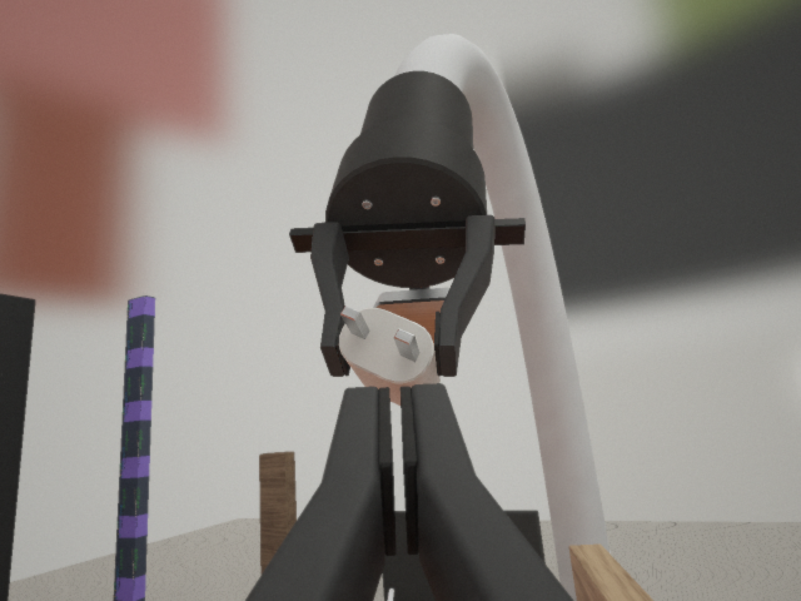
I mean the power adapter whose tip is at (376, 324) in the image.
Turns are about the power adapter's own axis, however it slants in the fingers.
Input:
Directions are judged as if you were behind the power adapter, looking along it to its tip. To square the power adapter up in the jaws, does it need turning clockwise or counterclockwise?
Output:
Clockwise

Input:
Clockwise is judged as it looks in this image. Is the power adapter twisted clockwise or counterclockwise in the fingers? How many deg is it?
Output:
25 deg clockwise

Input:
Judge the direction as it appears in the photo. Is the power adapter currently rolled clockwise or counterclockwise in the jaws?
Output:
Clockwise

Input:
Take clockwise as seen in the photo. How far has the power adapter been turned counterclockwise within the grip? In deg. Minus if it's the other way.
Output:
-25
